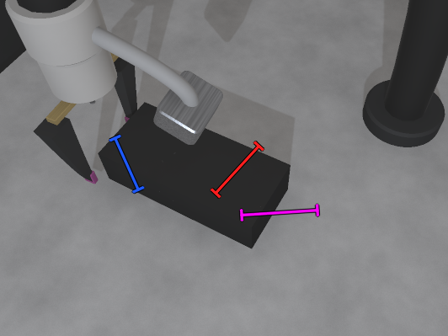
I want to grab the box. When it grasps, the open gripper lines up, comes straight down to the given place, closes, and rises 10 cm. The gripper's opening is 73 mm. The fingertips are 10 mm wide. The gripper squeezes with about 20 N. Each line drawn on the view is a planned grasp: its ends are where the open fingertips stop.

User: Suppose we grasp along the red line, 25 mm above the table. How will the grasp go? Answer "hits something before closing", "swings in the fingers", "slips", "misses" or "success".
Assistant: hits something before closing
